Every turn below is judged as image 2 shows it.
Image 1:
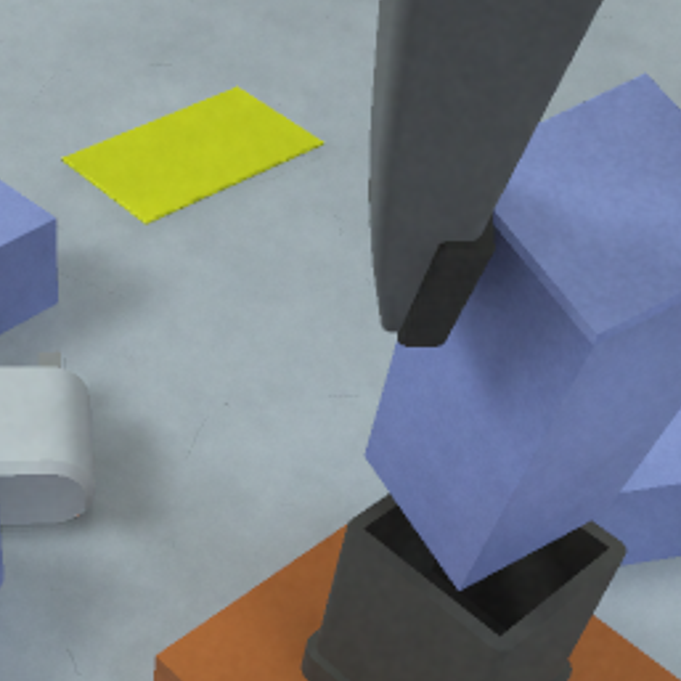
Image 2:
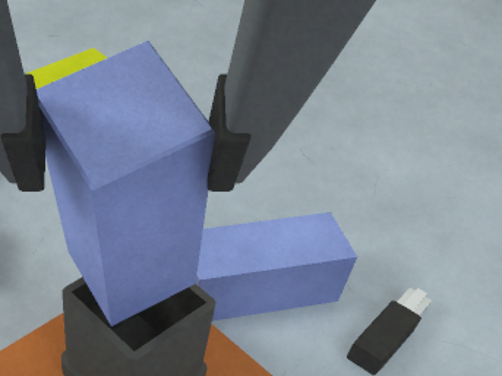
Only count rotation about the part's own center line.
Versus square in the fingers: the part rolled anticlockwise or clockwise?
anticlockwise
